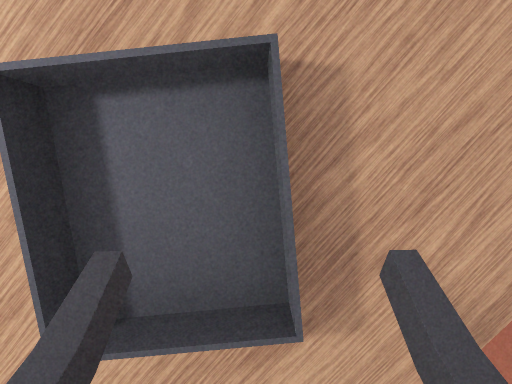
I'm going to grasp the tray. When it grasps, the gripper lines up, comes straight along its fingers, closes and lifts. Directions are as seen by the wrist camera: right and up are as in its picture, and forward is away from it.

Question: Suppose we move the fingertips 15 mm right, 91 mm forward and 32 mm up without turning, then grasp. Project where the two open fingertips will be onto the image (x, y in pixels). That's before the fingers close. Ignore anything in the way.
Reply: (214, 177) and (345, 176)

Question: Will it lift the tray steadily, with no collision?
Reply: Yes.
